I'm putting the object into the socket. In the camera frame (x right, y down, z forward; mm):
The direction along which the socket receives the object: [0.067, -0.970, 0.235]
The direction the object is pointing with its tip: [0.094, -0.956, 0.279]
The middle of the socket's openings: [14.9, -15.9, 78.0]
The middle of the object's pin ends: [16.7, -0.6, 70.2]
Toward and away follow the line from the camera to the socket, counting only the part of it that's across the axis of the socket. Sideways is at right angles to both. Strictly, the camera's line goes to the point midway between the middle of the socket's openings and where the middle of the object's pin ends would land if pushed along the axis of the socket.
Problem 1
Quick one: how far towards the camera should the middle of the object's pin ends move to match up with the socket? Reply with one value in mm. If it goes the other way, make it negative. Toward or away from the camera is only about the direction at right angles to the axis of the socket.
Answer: -3.3
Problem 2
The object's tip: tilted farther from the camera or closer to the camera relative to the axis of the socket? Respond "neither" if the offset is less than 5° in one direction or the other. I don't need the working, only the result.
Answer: neither
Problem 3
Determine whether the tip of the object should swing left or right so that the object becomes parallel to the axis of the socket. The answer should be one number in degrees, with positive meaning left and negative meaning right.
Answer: 1
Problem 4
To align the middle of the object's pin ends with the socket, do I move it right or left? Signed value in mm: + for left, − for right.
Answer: 3.7
